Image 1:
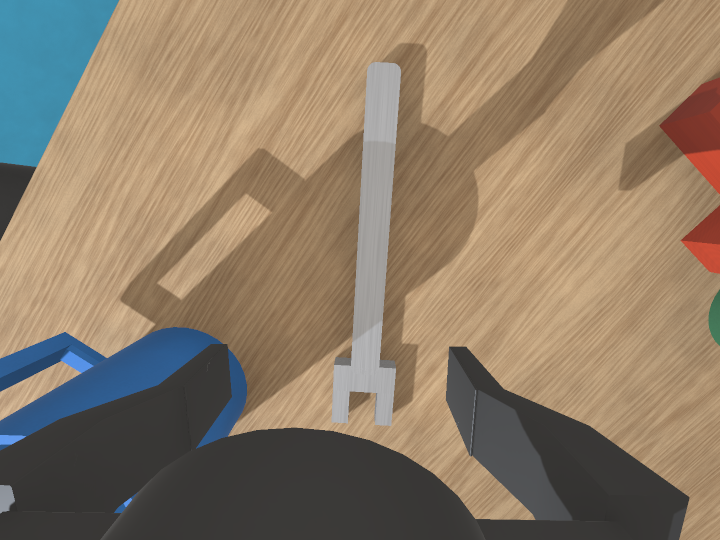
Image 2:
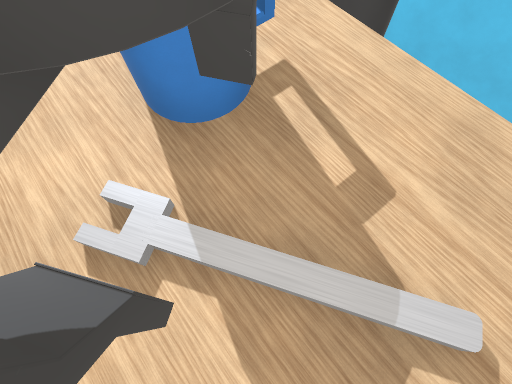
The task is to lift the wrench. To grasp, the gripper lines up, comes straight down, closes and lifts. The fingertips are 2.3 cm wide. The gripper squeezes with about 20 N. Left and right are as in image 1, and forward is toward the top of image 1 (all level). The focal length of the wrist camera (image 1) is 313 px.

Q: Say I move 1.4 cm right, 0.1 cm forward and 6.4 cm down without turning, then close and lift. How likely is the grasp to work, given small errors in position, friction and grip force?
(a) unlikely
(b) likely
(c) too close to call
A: b

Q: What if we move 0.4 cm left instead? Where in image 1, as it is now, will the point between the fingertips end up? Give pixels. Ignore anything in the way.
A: (328, 372)

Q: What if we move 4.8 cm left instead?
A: (217, 371)

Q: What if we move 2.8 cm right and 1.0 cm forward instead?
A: (411, 349)
